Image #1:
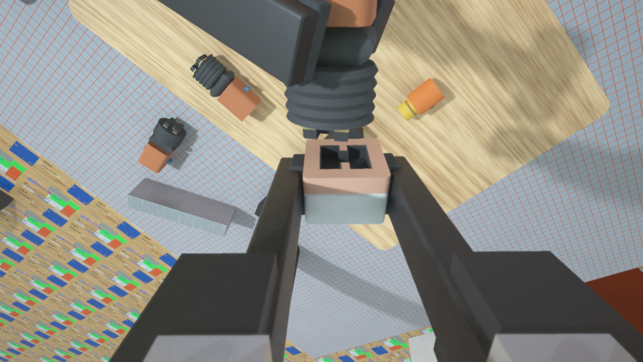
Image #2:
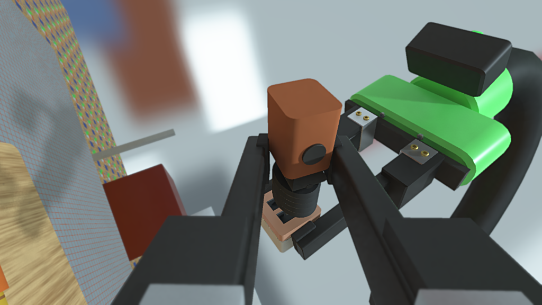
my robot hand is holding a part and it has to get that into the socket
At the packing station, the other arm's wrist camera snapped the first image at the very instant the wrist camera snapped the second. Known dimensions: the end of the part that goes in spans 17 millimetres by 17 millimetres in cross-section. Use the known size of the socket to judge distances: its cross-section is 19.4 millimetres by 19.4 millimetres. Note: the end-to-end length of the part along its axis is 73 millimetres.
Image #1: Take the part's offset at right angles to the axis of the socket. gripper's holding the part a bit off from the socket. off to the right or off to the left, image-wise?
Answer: to the left

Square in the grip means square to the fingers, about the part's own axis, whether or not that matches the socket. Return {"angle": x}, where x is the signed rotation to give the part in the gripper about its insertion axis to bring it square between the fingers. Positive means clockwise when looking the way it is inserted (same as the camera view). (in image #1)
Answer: {"angle": 23}

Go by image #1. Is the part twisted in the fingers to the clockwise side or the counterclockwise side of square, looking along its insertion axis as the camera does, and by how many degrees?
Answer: the counterclockwise side, 23 degrees

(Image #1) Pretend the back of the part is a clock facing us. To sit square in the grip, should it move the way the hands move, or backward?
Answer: It should move the way the hands move, 23°.

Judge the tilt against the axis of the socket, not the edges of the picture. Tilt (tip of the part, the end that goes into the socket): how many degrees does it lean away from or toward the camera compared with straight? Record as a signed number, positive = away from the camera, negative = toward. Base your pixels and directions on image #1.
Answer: 2°

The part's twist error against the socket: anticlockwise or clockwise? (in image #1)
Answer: The twist error is clockwise.

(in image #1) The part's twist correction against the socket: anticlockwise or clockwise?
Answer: The twist correction is anticlockwise.

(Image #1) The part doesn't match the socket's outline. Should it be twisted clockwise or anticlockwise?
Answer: anticlockwise
